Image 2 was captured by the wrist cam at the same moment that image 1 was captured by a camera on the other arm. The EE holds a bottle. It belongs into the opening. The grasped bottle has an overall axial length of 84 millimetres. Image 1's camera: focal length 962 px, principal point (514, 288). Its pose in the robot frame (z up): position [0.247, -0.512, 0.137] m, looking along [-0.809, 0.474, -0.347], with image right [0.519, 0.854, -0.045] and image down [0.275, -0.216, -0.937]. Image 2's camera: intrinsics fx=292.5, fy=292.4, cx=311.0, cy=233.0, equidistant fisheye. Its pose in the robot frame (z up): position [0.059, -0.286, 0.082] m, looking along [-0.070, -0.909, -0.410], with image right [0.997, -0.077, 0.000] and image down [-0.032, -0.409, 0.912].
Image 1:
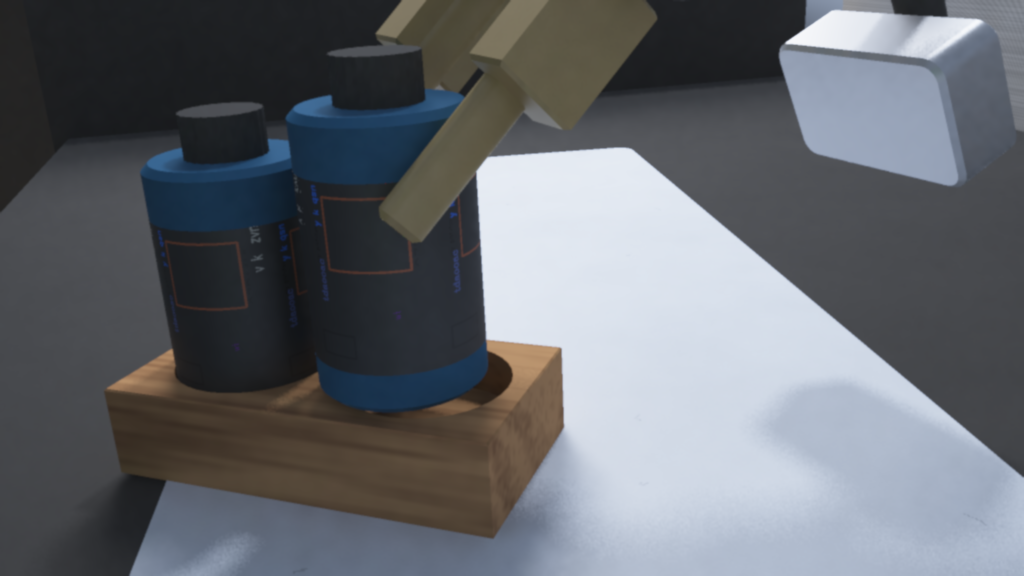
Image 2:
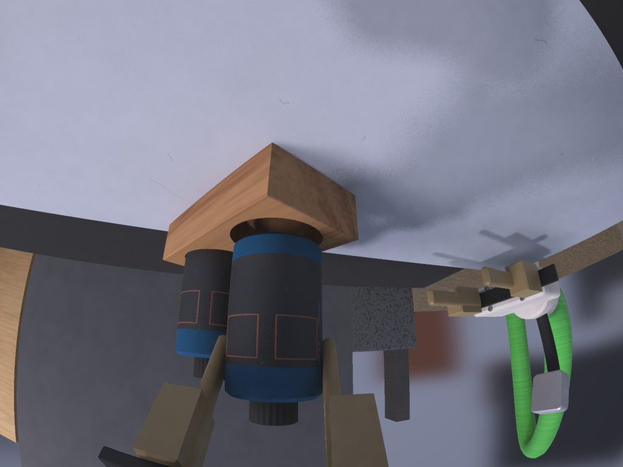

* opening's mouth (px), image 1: (428, 378)
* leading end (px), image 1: (404, 376)
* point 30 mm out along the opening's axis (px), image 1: (419, 273)
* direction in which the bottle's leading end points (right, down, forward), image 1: [0.04, 0.94, 0.35]
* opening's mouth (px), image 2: (276, 239)
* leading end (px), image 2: (277, 248)
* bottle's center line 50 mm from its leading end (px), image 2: (274, 348)
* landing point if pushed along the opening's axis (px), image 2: (277, 244)
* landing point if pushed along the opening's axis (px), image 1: (405, 384)

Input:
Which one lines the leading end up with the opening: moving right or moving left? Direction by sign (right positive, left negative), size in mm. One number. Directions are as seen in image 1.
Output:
6.1

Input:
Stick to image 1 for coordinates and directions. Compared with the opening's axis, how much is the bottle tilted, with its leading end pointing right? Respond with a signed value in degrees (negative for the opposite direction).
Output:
0

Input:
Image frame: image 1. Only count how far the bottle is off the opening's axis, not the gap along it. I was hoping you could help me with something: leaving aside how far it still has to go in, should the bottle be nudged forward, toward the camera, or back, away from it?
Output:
back

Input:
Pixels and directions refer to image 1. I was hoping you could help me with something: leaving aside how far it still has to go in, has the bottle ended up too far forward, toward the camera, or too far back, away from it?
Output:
forward
